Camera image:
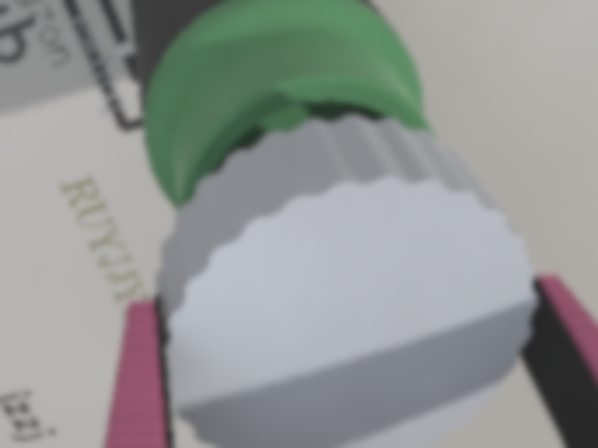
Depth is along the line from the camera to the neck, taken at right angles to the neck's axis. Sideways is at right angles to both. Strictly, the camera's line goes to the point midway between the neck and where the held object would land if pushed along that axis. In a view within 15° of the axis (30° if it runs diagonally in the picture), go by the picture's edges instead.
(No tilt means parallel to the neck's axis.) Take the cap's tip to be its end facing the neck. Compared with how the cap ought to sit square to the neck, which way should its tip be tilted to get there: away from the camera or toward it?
Toward it

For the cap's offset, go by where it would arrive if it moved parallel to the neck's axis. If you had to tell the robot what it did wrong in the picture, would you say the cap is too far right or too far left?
I'd say it's too far left.

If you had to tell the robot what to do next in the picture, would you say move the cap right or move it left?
I'd say move it right.
